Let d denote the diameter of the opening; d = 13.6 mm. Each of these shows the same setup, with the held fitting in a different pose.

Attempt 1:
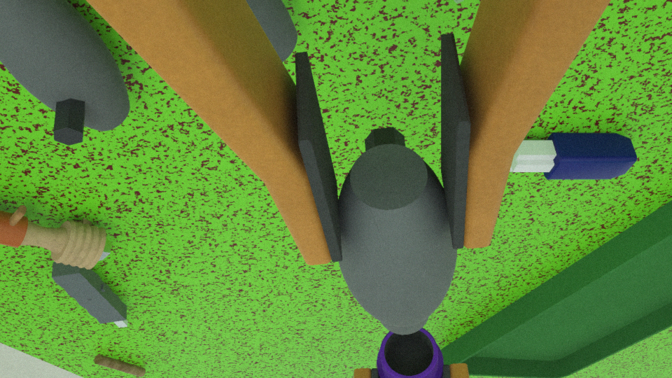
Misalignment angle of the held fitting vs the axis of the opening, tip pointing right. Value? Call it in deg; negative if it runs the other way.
0
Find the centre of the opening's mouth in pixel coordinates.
(408,351)
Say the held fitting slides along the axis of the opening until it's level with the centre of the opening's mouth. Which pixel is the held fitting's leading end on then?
(408,351)

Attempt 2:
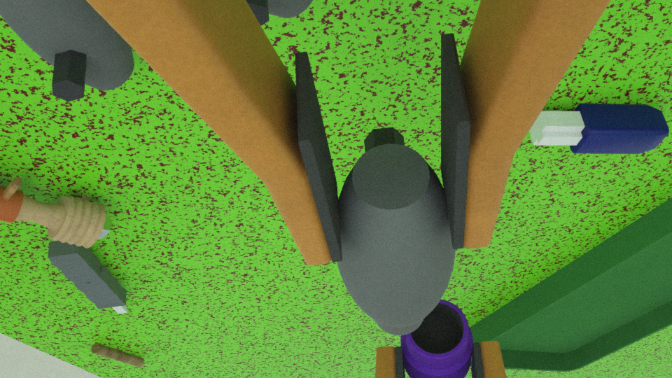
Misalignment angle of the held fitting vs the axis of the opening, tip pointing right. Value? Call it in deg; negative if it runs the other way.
-1
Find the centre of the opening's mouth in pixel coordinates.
(436,327)
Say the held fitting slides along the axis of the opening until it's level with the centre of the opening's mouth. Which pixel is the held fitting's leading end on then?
(400,328)

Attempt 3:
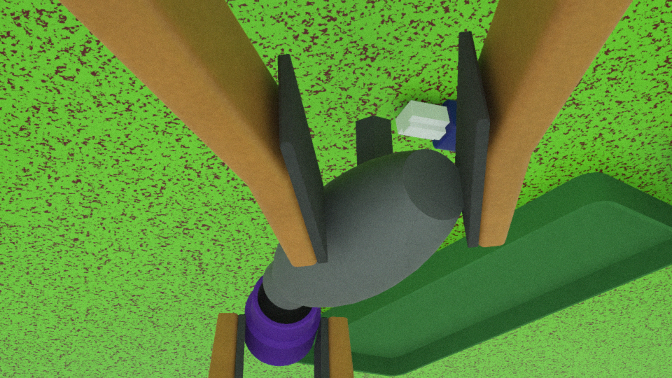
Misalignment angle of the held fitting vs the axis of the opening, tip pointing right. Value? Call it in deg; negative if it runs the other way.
-21
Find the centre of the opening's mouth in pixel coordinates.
(285,297)
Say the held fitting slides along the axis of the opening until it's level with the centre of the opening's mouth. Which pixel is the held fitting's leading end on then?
(285,288)

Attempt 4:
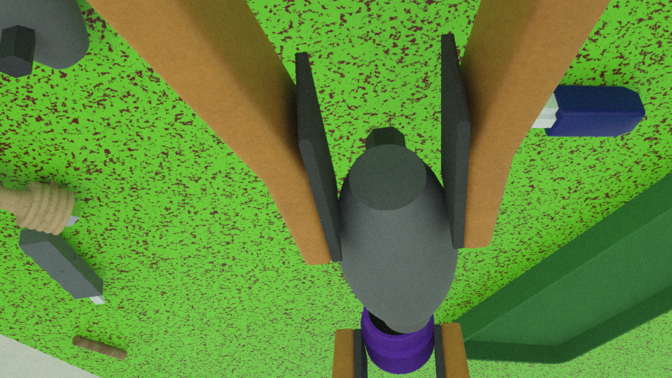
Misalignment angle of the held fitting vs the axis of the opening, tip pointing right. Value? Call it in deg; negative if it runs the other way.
1
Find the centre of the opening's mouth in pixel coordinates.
(395,309)
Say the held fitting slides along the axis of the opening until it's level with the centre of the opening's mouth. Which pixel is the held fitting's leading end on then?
(407,315)

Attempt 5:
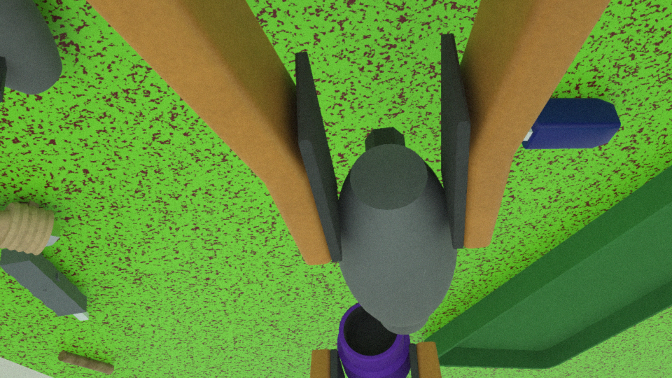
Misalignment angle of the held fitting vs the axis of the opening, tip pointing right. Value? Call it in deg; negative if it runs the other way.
0
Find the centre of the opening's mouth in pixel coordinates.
(370,329)
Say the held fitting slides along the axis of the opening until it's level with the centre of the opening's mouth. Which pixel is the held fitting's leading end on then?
(404,320)

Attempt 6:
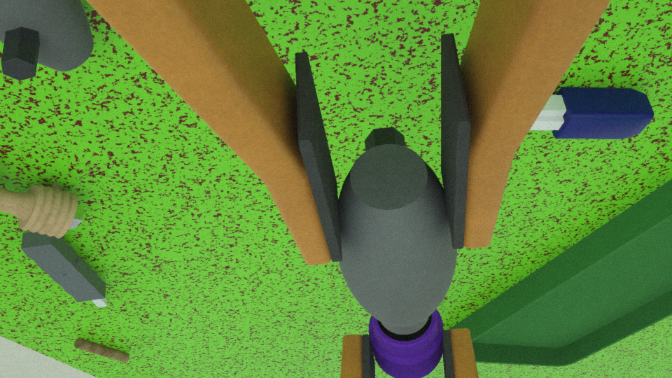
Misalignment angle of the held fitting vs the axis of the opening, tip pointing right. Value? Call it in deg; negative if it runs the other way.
0
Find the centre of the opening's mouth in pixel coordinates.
(404,314)
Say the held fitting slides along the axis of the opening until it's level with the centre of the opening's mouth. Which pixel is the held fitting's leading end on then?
(404,314)
